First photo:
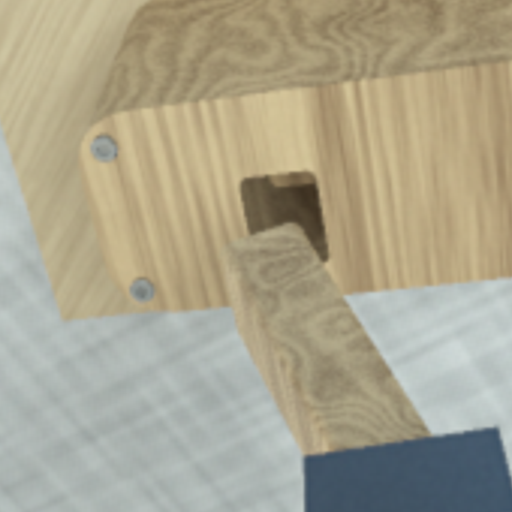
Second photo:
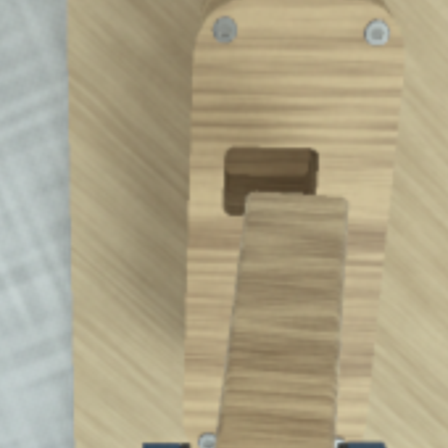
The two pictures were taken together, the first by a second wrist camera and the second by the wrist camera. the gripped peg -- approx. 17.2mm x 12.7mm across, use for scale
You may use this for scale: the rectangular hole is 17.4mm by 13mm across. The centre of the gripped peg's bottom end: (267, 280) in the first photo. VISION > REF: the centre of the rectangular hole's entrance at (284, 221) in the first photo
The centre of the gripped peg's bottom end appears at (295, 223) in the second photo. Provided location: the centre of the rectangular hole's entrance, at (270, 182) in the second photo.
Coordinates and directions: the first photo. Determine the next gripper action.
Swing the gripped peg's rear end 22.3° left and 3.6° to the far side, pivoting on its tip. Shift the gripped peg 1.1 mm right and 3.7 mm to the far side. Then push it straight in.
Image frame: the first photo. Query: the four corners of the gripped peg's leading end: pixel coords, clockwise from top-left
(217, 245), (298, 218), (314, 312), (238, 338)
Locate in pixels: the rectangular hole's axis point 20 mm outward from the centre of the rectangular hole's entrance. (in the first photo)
(273, 286)
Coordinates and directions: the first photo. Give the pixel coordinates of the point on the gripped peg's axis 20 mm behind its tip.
(308, 350)
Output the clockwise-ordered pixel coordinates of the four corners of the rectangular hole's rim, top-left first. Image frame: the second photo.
(225, 146), (320, 148), (314, 218), (222, 215)
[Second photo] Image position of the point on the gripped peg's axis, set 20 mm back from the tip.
(288, 303)
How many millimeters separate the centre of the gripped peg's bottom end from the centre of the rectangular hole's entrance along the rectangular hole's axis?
24.5 mm
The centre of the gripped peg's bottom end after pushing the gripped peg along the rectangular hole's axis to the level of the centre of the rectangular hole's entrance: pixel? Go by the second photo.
(291, 183)
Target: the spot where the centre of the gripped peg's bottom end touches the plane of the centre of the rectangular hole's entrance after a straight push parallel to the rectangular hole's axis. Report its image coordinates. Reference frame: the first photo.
(281, 200)
